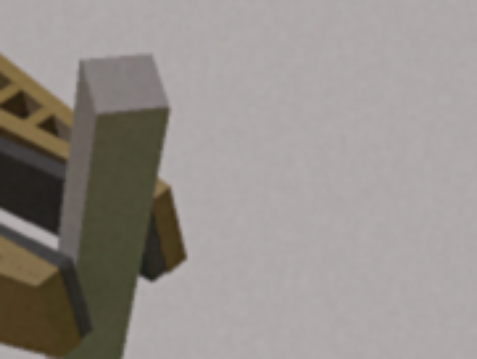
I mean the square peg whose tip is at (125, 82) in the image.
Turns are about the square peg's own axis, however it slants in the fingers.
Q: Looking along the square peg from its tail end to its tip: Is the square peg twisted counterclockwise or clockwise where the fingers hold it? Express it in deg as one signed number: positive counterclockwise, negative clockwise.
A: 32
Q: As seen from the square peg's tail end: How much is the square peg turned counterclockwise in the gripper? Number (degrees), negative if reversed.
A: 32
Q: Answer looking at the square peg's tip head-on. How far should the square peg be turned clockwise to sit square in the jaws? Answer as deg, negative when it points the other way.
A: -32
